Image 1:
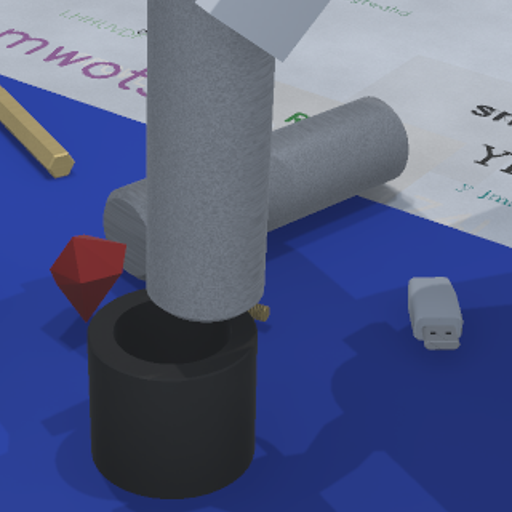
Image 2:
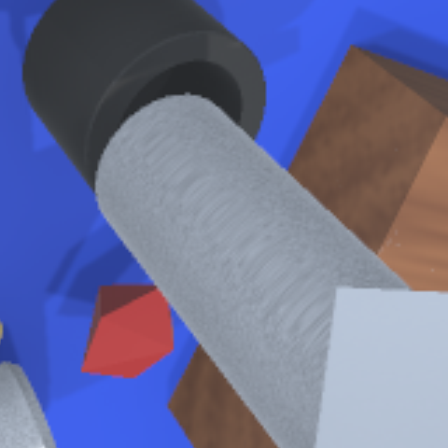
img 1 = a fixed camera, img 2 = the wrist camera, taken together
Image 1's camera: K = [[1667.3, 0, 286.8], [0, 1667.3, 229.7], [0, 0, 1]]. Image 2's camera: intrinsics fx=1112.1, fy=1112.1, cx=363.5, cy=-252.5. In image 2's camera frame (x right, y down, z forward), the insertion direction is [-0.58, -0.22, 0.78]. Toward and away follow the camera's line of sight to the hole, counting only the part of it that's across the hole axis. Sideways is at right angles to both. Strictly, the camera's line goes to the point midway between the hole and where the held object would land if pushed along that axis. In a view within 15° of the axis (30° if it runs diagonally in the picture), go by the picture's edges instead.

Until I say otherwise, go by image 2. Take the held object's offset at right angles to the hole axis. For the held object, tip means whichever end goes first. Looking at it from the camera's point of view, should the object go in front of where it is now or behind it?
behind
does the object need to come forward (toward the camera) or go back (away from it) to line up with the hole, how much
back, 4.4 mm
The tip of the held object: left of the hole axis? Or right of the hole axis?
left
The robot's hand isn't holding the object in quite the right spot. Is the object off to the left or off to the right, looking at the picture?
It's off to the left.
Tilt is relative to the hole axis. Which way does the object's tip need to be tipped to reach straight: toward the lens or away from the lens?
Toward the lens, by 2°.
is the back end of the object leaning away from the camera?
no
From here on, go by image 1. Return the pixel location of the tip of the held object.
(205, 293)
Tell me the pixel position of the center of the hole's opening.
(172, 330)
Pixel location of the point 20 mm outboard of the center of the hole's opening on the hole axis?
(172, 247)
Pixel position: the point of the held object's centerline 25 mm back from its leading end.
(207, 189)
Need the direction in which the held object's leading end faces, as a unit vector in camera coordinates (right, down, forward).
[-0.05, 0.85, 0.53]
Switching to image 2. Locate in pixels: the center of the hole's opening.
(180, 126)
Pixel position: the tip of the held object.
(160, 158)
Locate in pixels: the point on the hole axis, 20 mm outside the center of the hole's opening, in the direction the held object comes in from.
(237, 186)
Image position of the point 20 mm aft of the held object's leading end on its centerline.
(217, 222)
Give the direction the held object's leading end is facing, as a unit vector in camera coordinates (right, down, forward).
[-0.58, -0.19, 0.79]
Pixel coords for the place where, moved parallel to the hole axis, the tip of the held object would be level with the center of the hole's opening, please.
(142, 137)
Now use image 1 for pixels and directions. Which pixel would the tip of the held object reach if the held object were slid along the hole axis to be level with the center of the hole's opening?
(204, 322)
